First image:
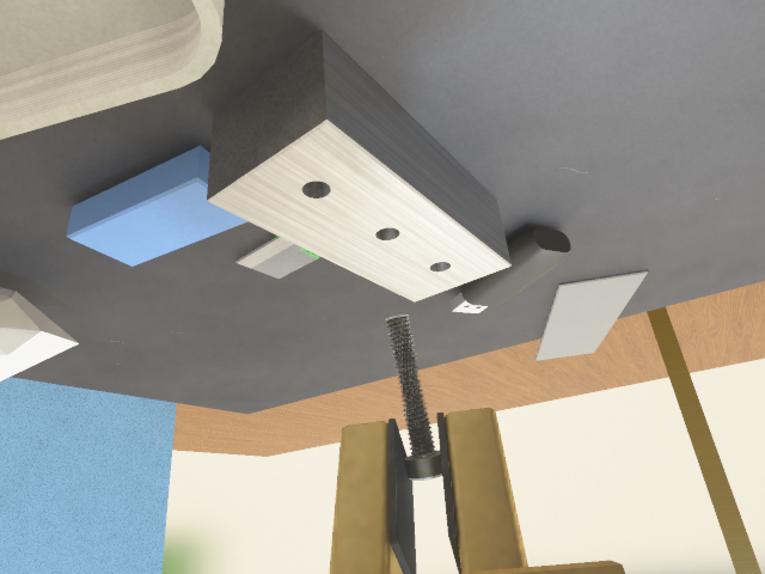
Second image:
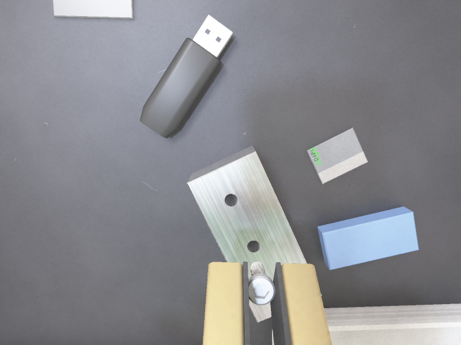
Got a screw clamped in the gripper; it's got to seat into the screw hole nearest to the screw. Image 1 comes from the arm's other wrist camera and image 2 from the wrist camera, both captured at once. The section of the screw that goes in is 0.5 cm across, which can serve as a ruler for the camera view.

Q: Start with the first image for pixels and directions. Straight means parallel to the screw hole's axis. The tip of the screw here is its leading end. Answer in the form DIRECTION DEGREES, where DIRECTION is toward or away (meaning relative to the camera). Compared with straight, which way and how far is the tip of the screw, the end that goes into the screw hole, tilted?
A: toward 15
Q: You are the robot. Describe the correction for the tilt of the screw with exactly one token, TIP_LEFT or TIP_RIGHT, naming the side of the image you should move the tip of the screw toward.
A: TIP_RIGHT
